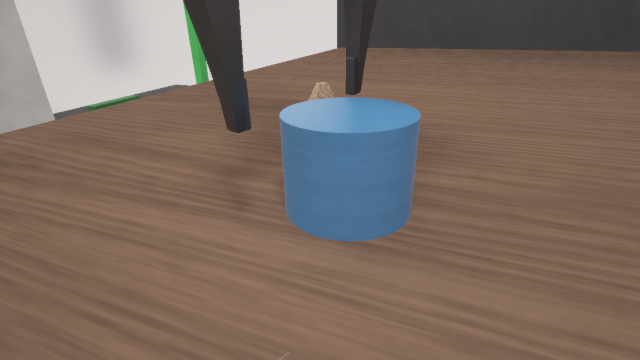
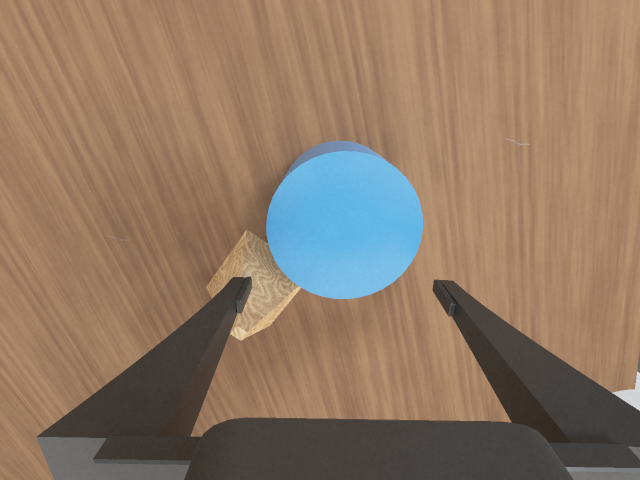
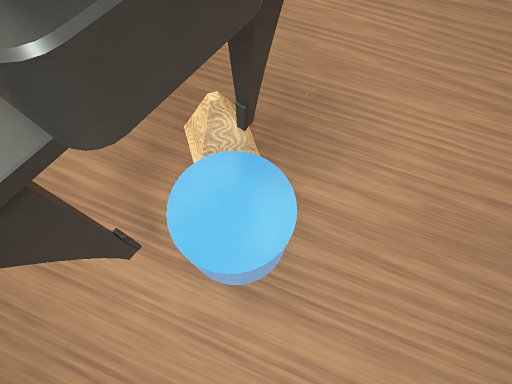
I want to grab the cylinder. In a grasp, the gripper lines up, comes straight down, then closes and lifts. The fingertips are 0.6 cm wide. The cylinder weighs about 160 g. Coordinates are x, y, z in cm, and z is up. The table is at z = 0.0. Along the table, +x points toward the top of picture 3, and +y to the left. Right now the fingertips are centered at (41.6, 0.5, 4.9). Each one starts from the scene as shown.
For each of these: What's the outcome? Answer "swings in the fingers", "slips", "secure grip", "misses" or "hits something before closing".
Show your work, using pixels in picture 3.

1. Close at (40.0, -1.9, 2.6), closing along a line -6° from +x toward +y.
Open fingertips: (230, 297) and (247, 161)
Their height above the table: 2.6 cm
Way in: clear.
The fingers overlap it by 2.5 cm from their tips.
Width at the pads: 6.5 cm
Once gripped, the pads press on it head-on.
Weight: about 160 g
Center of mass: (234, 222), 0.3 cm horizontally from the middle of where it's gripped
The pads can hold that.
Answer: secure grip

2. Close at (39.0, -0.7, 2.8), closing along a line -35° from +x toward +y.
Open fingertips: (168, 303) and (260, 185)
Their height above the table: 2.8 cm
Way in: a finger hits the cylinder at (267, 168).
Answer: hits something before closing

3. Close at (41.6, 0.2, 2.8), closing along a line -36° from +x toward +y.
Open fingertips: (156, 253) and (246, 149)
Their height above the table: 2.8 cm
Way in: clear.
The fingers overlap it by 2.3 cm from their tips.
They meet a corner or a slope.
That's too steep for friction to hold.
Answer: slips

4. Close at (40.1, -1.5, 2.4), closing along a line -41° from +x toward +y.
Open fingertips: (182, 276) and (277, 175)
Their height above the table: 2.4 cm
Way in: clear.
The fingers overlap it by 2.7 cm from their tips.
Width at the pads: 6.5 cm
Once gripped, the pads press on it head-on.
Weight: about 160 g
Center of mass: (234, 222), 0.1 cm horizontally from the middle of where it's gripped
The pads can hold that.
Answer: secure grip

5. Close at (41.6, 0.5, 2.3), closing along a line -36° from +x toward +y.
Open fingertips: (154, 253) and (242, 152)
Their height above the table: 2.3 cm
Way in: clear.
The fingers overlap it by 2.8 cm from their tips.
They meet a corner or a slope.
That's too steep for friction to hold.
Answer: slips
